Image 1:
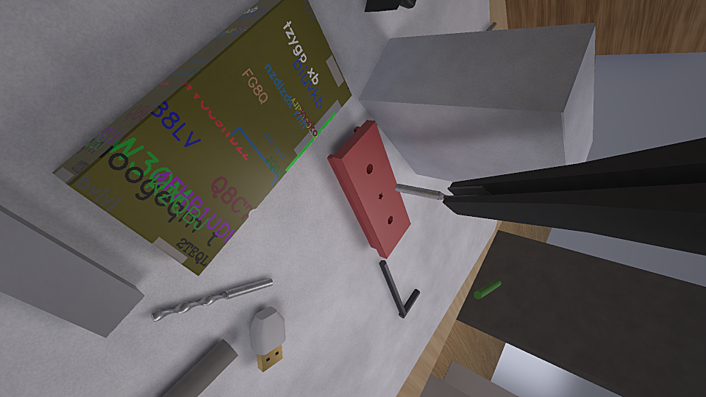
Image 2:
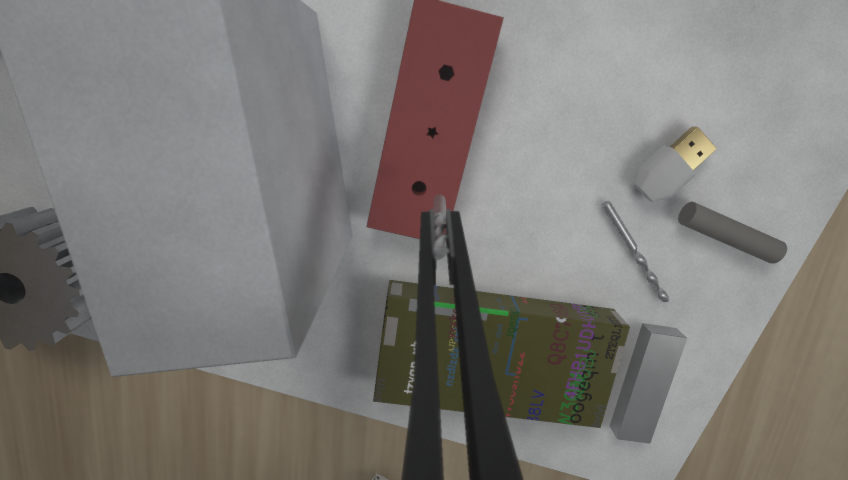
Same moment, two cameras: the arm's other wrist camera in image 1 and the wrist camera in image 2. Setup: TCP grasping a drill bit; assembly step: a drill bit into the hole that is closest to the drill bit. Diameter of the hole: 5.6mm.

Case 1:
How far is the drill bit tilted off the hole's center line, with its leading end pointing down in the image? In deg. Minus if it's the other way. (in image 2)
-2

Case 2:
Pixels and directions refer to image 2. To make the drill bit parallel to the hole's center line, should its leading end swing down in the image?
yes

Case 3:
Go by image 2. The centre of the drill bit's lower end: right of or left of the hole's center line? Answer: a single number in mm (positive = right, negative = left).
+6.8

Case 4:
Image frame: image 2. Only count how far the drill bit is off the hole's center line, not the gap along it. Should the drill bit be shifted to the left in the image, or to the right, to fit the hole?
It should be shifted to the left.

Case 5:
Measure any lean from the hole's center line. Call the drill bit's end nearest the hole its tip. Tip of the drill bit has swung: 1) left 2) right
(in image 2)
2
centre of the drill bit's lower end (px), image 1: [396, 187]
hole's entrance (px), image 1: [369, 169]
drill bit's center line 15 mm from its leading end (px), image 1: [423, 192]
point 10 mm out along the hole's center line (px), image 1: [384, 172]
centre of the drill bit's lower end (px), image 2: [439, 199]
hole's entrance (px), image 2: [419, 188]
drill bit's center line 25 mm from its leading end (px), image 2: [440, 221]
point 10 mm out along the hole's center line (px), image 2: [419, 193]
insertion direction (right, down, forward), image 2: [-0.01, -0.29, 0.96]
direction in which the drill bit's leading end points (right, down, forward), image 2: [0.02, -0.32, 0.95]
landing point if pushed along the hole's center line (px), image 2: [437, 188]
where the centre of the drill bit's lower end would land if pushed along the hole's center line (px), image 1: [363, 179]

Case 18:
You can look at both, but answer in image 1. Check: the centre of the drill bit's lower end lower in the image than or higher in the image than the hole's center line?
lower

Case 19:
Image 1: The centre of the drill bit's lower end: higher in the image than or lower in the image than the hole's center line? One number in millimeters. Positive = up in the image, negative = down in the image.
-6.1
